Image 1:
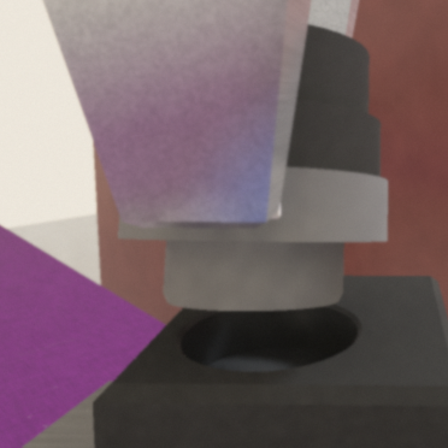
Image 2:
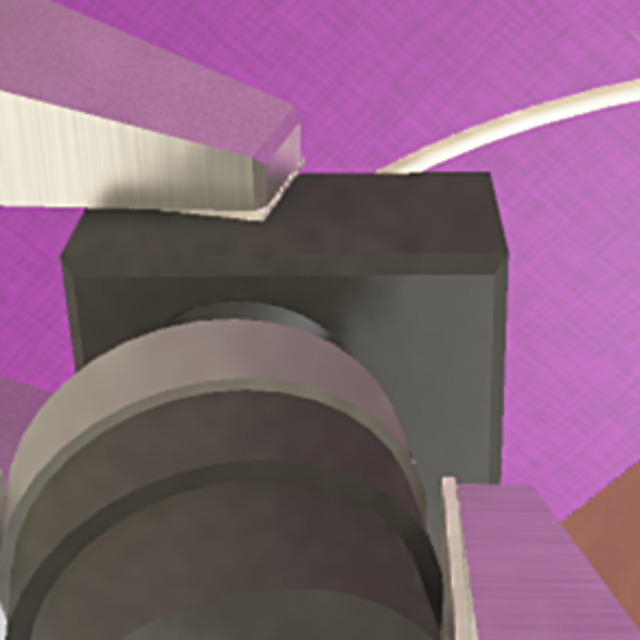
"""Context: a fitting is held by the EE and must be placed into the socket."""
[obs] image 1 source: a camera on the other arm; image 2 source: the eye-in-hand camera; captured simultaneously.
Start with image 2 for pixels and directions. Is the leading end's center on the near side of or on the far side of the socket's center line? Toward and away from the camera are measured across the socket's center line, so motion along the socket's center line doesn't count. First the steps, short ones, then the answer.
Image 2: leading end at (204, 432), socket at (245, 408)
Image 1: leading end at (255, 299), socket at (271, 329)
Let g be the gap along the axis, d the offset away from image 2's camera, and s the offset to the right in image 2
s ≈ -4.1 mm
In image 2 it looks 3.2 mm out along the axis: 0.62 g + 0.79 d + 0.02 s = 3.2
In image 1 it looks 4.6 mm out along the axis: 0.93 g - 0.15 d + 0.34 s = 4.6
Solving: g = 6.3 mm, d = -0.8 mm
Answer: near side
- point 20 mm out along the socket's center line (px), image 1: (269, 209)
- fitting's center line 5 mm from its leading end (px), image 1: (256, 267)
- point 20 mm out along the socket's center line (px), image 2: (222, 535)
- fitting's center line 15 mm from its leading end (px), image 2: (217, 529)
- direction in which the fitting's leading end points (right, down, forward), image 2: [-0.21, -0.35, 0.91]
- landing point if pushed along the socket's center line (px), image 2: (212, 397)
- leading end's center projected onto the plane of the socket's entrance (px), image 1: (256, 338)
